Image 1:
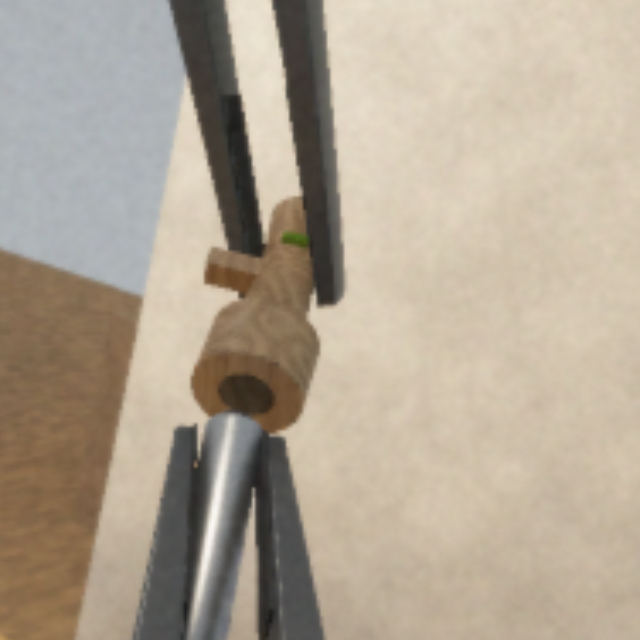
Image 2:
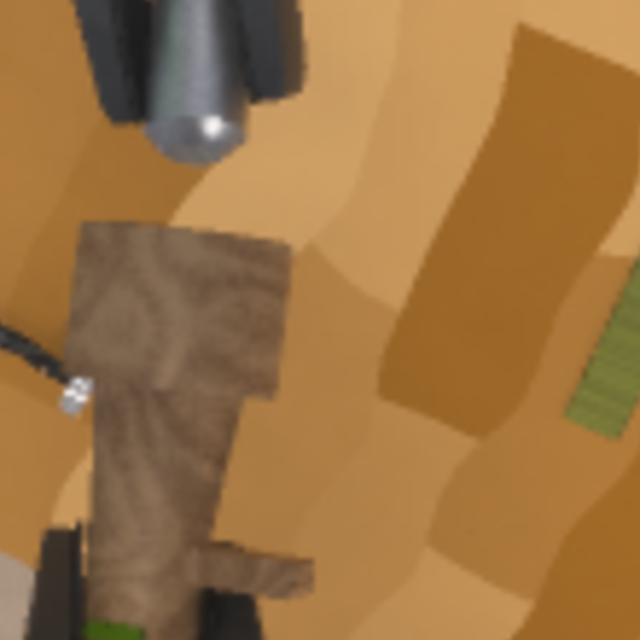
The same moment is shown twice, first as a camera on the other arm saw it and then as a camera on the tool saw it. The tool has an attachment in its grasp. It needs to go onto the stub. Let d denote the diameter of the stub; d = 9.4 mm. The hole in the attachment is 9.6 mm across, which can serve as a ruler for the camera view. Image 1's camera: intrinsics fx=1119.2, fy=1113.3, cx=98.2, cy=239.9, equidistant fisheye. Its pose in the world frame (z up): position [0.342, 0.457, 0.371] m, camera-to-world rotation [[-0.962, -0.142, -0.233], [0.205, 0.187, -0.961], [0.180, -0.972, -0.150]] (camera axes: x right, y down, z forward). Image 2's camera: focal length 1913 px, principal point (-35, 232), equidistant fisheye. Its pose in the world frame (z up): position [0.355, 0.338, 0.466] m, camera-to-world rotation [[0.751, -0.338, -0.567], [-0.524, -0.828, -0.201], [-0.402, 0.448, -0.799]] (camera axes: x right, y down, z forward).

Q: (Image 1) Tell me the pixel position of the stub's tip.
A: (236, 419)

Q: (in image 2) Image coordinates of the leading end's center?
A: (187, 233)

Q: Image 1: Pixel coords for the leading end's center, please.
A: (246, 395)

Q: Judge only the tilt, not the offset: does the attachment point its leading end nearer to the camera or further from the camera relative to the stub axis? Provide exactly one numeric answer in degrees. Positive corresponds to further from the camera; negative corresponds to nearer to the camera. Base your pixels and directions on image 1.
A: -12

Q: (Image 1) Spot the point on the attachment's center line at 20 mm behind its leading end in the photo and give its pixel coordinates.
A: (273, 317)

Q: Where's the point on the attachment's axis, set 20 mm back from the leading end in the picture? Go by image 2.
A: (160, 456)

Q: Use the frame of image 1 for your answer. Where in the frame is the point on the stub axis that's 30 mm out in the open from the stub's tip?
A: (261, 273)

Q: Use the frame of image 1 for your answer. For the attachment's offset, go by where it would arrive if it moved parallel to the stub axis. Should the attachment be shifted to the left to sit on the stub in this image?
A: Yes

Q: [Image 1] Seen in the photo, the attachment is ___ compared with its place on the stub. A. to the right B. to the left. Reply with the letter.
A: A

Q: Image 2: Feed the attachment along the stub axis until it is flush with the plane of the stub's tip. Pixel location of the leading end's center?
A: (192, 164)

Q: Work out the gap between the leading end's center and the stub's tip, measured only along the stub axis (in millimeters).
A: 6.5

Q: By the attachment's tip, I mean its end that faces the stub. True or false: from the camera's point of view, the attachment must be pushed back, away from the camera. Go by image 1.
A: False

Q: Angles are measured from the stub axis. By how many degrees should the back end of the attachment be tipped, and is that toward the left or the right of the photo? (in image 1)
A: 7°, toward the left.

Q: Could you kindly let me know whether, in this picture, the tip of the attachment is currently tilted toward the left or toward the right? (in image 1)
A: The tip is tilted toward the left.

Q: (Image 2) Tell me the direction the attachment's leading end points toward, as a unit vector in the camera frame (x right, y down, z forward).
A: [0.12, -0.99, 0.04]

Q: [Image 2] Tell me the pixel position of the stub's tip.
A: (194, 154)

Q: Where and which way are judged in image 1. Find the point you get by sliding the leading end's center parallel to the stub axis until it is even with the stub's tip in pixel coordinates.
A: (240, 428)

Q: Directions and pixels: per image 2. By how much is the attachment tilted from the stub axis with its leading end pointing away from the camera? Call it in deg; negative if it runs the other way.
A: -14

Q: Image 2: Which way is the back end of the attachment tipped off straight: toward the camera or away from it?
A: The back end is tipped away from the camera.
